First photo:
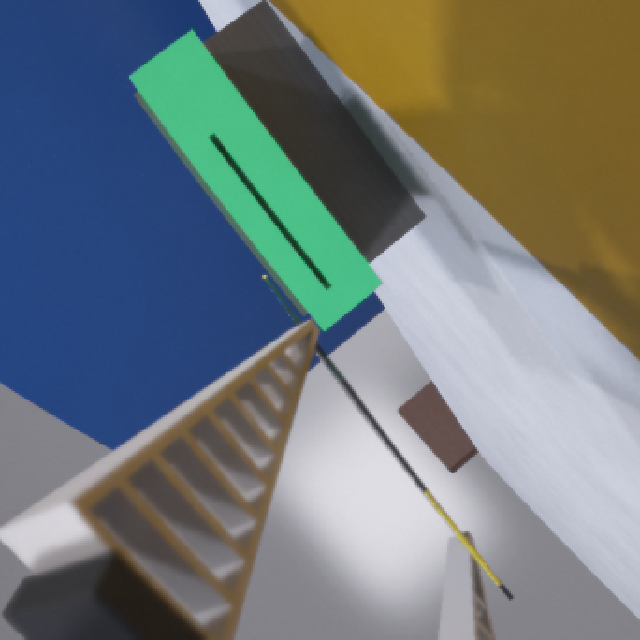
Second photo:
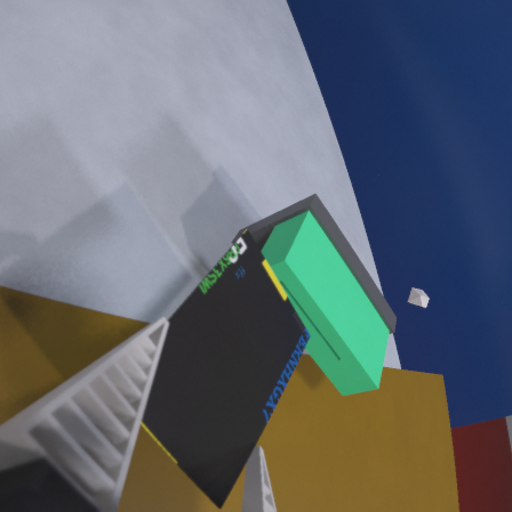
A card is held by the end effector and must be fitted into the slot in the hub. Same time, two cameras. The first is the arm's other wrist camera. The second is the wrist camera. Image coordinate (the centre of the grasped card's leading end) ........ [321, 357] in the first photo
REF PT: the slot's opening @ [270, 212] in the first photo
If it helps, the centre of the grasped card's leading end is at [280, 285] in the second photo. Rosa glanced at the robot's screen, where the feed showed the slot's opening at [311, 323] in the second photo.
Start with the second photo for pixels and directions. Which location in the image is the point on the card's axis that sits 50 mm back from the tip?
[225, 370]

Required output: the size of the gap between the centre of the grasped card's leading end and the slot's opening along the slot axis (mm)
20 mm

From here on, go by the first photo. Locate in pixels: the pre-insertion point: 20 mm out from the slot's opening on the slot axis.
[276, 215]

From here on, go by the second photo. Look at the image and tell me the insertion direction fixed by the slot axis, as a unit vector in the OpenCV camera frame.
[0.36, -0.55, 0.75]

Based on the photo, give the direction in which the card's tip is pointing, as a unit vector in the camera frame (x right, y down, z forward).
[0.42, -0.49, 0.77]

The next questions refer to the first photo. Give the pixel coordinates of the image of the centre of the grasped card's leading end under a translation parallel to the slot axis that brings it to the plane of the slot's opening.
[311, 342]

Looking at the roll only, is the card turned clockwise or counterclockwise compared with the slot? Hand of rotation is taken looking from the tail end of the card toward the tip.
Clockwise

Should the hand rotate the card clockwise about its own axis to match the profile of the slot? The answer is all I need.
No

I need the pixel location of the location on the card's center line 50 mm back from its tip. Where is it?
[373, 425]

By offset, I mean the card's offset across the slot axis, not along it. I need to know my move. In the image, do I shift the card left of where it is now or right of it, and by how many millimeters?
Left of it, 11 mm

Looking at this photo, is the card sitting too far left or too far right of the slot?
It's sitting too far right.

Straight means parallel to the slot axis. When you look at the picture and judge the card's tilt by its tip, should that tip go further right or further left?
The tip should go further right.

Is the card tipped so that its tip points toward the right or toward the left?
Its tip points toward the left.

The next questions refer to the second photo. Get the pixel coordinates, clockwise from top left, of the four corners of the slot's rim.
[278, 282], [282, 281], [340, 358], [337, 359]

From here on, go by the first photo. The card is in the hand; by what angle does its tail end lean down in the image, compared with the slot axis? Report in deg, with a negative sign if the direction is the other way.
4

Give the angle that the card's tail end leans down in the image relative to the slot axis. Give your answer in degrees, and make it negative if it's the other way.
4

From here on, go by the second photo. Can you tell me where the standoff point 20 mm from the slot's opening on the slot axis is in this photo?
[300, 352]

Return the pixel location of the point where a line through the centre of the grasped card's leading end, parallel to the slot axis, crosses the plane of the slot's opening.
[293, 256]

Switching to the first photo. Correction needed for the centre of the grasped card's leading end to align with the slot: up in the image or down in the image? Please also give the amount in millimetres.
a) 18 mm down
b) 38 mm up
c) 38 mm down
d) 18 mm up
b

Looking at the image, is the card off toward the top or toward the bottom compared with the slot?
It's off toward the bottom of the image.
